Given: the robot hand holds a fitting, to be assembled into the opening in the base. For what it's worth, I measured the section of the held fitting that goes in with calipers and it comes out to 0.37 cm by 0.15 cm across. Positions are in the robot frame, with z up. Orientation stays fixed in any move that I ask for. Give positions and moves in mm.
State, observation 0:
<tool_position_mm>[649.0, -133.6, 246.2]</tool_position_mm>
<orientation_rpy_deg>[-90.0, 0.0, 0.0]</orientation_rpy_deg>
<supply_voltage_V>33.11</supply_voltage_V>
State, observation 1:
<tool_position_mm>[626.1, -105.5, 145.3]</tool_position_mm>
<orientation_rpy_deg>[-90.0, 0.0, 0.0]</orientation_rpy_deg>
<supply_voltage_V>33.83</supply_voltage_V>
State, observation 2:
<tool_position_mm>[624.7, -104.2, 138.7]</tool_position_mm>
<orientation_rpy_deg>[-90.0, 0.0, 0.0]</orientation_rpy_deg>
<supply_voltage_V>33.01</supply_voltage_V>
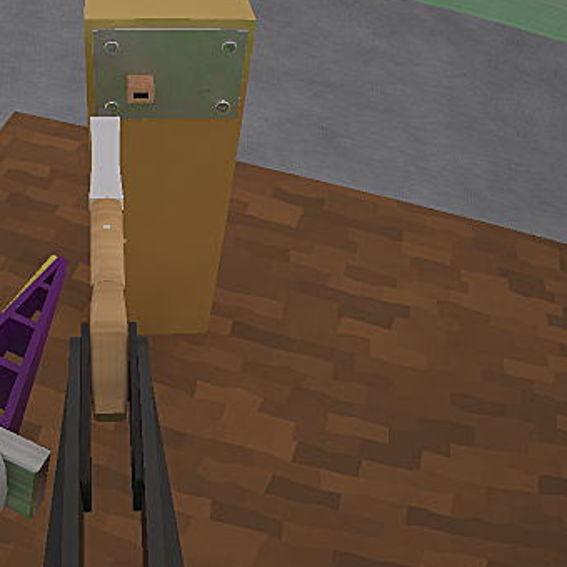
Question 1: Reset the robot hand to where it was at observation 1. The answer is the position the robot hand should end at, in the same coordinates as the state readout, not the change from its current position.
[626.1, -105.5, 145.3]
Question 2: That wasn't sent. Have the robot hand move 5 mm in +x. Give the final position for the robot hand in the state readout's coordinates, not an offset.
[629.7, -104.2, 138.7]
